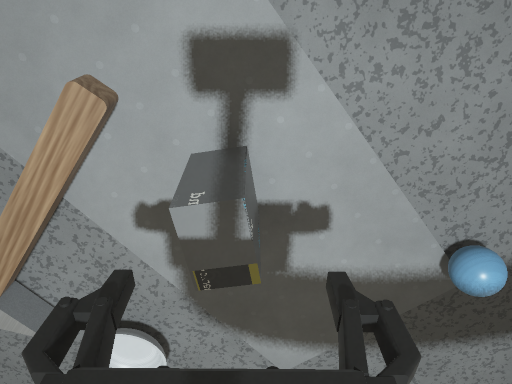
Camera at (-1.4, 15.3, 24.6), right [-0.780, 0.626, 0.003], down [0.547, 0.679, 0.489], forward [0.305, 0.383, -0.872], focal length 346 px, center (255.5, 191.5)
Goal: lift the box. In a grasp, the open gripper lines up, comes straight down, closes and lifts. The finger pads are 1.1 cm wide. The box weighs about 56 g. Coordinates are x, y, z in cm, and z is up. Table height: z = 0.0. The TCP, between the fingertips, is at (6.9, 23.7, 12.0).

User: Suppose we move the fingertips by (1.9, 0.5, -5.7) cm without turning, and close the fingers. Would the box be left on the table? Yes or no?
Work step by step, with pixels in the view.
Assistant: Open fingertips: (147, 233) and (290, 235)
Their height above the table: 6.3 cm
Way in: clear.
The fingers overlap it by 1.6 cm from their tips.
Width at the pads: 4.5 cm
Once gripped, the pads press on it about 10° from head-on.
Weight: about 56 g
Center of mass: (223, 213), 0.1 cm horizontally from the middle of where it's gripped
The pads can hold that.
Answer: No
